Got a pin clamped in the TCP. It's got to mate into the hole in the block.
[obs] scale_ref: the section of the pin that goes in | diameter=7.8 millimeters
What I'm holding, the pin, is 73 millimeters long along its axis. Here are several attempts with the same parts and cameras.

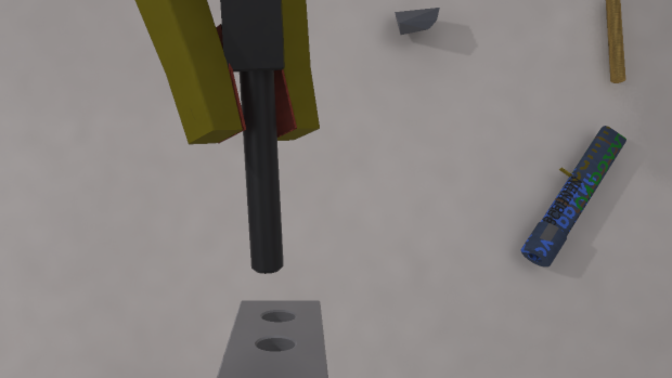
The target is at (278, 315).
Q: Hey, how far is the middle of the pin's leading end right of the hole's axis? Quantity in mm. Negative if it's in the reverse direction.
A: -2.6
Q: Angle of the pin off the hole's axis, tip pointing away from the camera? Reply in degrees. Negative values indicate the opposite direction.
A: 4
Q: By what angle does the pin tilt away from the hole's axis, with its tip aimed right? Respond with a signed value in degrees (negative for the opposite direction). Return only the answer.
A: 3

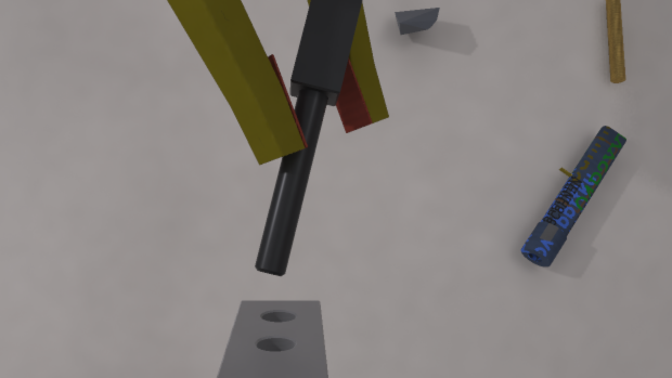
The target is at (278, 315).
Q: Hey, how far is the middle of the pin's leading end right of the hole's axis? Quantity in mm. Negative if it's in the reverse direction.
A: -2.3
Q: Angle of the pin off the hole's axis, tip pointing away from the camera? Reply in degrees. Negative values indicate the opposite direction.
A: -14
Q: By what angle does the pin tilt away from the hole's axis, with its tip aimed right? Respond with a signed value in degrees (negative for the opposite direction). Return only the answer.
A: -14

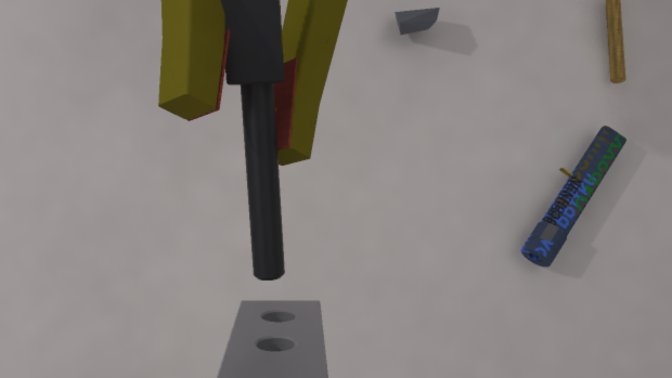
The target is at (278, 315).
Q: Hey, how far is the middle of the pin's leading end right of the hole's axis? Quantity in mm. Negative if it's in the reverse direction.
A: -2.3
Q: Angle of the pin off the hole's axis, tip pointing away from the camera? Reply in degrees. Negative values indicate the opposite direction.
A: 3
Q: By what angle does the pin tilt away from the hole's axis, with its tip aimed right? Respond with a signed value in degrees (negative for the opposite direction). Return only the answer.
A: 3

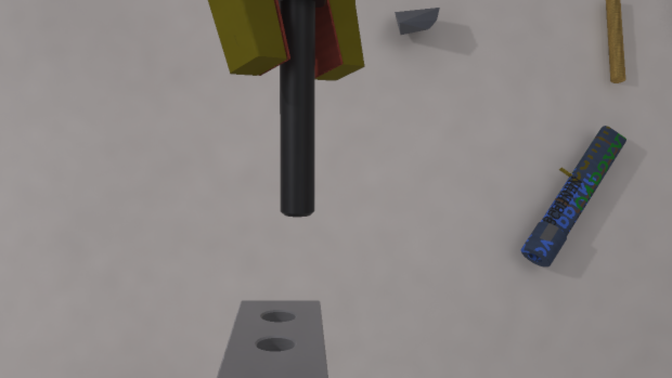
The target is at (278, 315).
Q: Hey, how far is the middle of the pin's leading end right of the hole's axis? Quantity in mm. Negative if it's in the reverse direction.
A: 4.5
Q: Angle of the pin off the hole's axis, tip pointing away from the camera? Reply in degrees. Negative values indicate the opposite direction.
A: 0
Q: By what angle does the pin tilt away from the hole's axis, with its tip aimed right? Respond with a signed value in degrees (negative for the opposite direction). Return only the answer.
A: 0

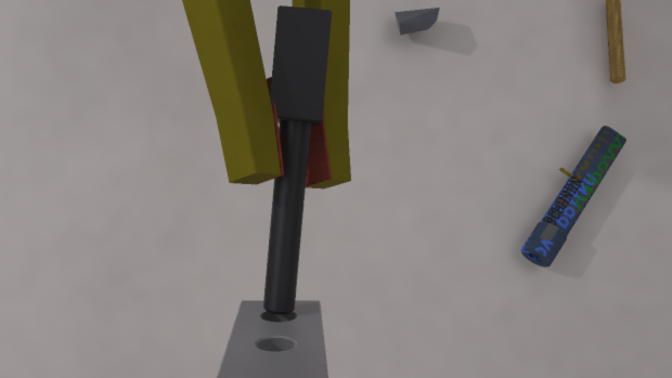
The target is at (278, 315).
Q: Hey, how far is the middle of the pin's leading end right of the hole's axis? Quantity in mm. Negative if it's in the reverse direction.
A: -0.1
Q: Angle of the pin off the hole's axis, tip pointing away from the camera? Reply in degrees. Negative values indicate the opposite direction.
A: -5
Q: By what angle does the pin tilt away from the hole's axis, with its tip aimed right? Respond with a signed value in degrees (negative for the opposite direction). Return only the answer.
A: -5

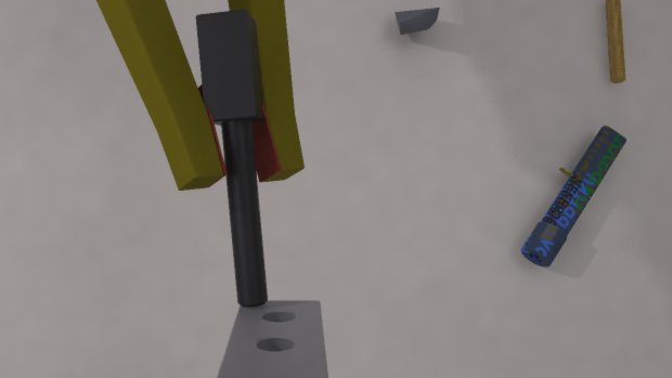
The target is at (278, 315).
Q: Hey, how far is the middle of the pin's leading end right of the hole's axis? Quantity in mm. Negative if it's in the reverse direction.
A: -6.4
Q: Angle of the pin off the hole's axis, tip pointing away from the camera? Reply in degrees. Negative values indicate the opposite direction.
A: -5
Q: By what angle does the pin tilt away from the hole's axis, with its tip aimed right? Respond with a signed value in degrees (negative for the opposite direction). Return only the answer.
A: 5
